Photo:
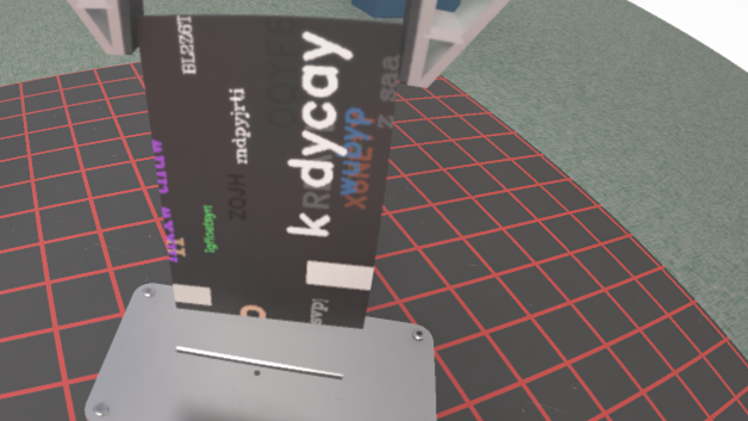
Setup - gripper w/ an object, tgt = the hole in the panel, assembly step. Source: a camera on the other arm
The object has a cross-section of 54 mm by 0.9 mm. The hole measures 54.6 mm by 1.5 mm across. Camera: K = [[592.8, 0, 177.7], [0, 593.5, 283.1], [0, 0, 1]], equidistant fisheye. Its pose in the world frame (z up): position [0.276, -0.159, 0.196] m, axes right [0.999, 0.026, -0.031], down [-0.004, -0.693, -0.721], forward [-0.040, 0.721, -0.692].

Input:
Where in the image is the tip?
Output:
(268, 318)
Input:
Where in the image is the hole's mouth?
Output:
(259, 363)
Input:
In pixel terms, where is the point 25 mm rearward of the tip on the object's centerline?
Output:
(269, 250)
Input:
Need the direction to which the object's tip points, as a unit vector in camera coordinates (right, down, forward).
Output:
[0.10, 0.73, 0.68]
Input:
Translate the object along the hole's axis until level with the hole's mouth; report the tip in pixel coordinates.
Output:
(261, 375)
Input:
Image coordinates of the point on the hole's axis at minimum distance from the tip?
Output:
(265, 305)
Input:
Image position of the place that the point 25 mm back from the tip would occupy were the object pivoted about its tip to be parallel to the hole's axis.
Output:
(275, 251)
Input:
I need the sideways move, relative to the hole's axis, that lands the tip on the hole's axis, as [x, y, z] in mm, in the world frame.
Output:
[-0.5, 4.9, 0.0]
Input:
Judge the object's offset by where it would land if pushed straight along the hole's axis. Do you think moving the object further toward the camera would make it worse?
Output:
Yes
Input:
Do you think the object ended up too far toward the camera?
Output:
Yes
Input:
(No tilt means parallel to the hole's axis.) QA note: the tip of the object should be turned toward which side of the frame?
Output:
Left
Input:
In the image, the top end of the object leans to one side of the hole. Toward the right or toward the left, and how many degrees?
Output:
Toward the left, 4.0°
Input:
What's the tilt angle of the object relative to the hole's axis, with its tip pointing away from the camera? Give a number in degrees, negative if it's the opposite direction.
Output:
-0.1
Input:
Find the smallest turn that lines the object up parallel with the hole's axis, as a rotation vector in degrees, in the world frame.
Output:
[1, 4, 0]
